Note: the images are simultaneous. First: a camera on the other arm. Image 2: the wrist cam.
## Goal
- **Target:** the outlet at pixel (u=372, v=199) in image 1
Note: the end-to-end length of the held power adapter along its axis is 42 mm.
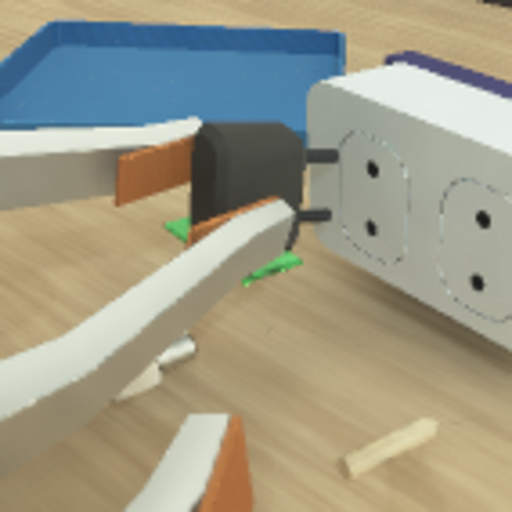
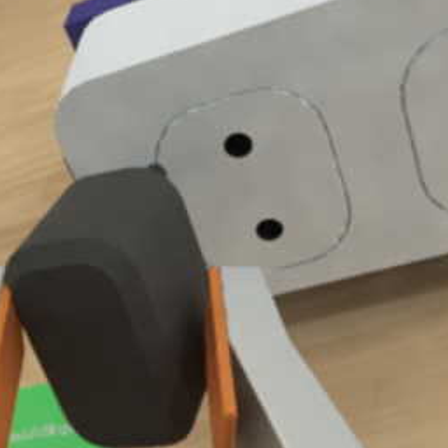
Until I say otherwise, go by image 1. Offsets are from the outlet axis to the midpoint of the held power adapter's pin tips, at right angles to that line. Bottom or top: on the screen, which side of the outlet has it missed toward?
top

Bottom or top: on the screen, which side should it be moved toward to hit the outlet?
bottom

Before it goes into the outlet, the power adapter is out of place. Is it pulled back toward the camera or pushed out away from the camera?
Pushed out

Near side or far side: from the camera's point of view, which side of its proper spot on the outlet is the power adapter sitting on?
Far side

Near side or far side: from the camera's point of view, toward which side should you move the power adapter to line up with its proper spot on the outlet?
Near side

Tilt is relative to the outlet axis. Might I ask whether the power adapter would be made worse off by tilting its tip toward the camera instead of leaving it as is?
Yes

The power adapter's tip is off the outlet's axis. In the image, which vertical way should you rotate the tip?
Up

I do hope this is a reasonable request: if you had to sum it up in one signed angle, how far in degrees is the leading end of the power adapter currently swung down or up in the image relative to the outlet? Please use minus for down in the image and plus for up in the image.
-13°

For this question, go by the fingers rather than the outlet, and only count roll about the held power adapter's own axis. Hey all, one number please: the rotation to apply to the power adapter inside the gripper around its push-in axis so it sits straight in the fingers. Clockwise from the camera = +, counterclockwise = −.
20°
